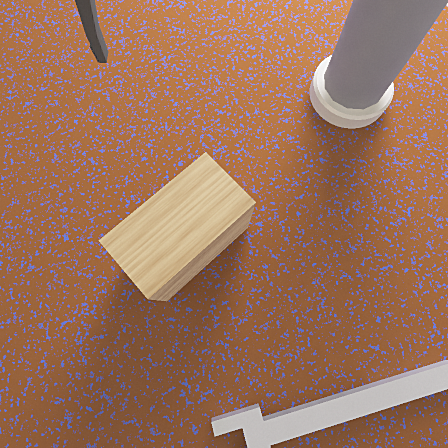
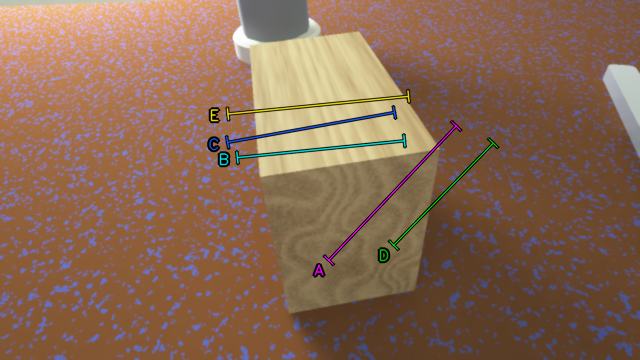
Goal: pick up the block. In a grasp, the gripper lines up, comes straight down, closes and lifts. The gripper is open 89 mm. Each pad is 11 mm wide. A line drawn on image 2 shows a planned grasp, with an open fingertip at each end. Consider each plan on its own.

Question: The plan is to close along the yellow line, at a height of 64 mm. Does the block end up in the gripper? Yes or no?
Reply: Yes

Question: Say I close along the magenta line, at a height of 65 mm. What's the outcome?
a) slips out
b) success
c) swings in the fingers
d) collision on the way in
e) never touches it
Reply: a

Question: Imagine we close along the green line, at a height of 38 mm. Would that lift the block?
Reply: No
